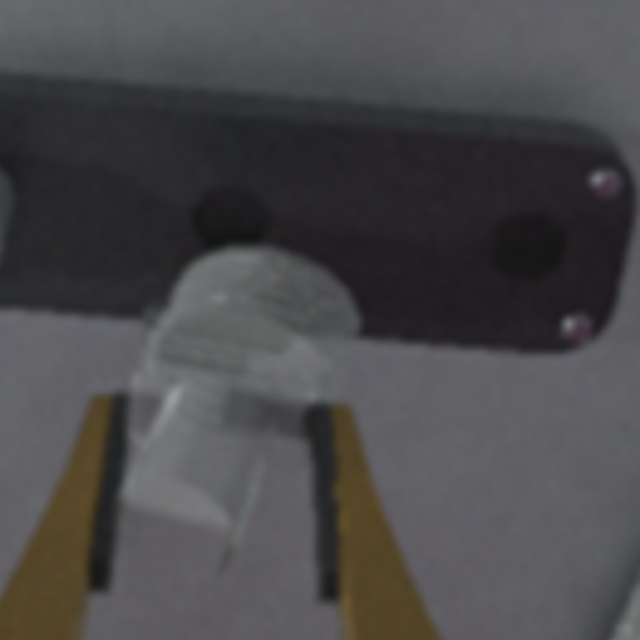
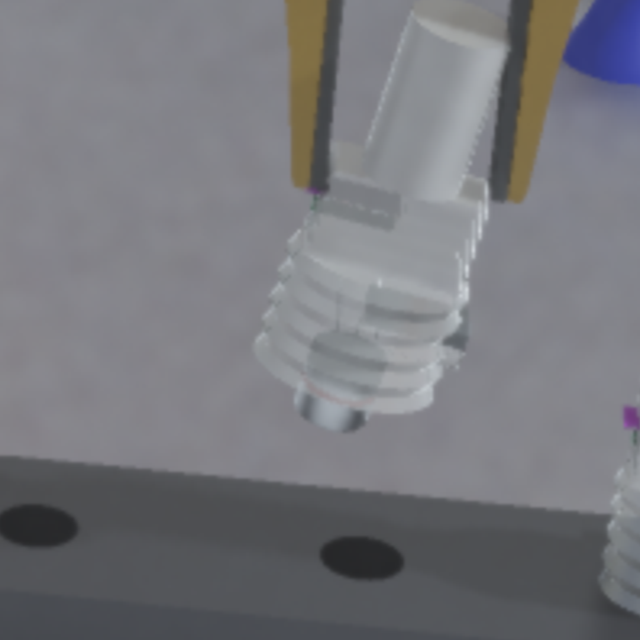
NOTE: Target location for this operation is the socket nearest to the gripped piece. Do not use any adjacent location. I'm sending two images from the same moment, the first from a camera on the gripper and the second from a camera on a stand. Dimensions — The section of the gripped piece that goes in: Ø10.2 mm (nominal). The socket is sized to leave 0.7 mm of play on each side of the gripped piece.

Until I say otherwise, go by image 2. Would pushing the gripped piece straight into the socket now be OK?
No. Tilt the gripped piece's back end 11° to the left, pivoting on its tip. Move the gripped piece 6.5 mm to the right and 1.4 mm away from the viewer. Then push it straight in.

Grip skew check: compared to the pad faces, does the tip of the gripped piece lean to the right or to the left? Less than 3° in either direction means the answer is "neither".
left
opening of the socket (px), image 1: (230, 220)
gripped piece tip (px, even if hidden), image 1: (275, 291)
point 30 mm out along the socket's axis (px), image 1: (225, 320)
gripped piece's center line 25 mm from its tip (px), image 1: (238, 377)
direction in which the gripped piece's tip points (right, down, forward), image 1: [0.21, -0.38, 0.90]
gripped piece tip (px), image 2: (329, 411)
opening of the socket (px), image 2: (361, 558)
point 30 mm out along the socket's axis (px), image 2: (384, 365)
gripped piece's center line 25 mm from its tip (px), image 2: (383, 253)
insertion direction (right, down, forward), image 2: [-0.05, 0.89, 0.46]
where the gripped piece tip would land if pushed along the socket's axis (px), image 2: (313, 557)
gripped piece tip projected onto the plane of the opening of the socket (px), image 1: (275, 217)

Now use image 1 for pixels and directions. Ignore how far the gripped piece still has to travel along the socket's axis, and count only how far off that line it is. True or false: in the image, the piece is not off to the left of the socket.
True
